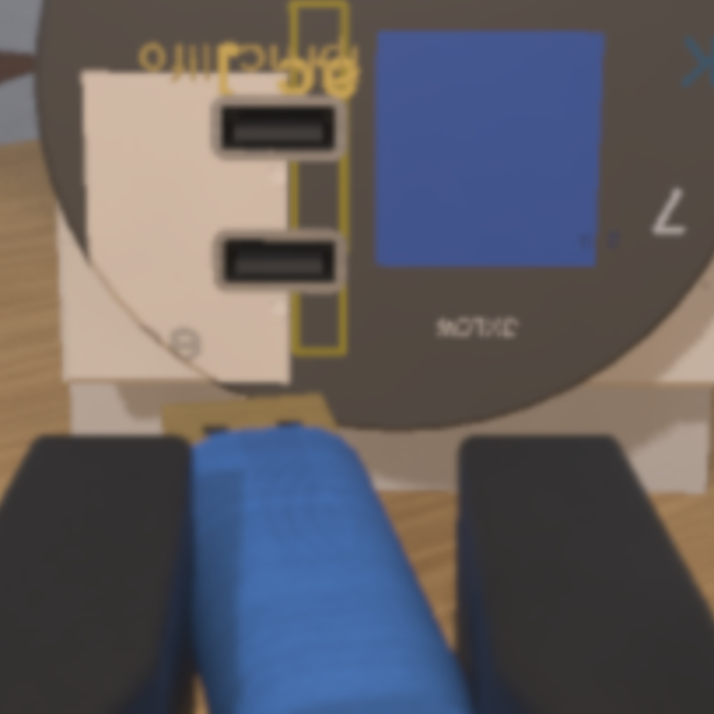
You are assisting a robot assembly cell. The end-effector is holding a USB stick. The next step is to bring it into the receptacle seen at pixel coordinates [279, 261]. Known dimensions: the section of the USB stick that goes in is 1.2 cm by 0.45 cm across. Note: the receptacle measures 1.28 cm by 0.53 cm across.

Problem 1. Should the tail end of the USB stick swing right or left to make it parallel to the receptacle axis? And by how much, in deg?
left, 11 degrees
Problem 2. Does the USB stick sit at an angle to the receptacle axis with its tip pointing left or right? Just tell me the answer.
left
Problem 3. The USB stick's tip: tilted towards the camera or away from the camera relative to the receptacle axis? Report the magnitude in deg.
away, 2 degrees
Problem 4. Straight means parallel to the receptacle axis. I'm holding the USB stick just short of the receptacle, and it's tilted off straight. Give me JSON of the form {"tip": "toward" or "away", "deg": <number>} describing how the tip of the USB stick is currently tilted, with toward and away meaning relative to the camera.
{"tip": "away", "deg": 2}
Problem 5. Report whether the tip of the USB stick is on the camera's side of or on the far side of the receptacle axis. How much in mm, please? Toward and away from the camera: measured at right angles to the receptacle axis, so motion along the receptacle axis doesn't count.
camera's side, 10.7 mm
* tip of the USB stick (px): (242, 426)
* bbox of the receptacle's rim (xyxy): [221, 238, 336, 284]
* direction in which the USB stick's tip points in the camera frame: [-0.17, -0.25, 0.95]
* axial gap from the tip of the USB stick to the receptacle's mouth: 70.2 mm
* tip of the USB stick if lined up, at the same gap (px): (241, 558)
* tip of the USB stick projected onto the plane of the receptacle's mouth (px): (280, 168)
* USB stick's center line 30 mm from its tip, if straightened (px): (212, 633)
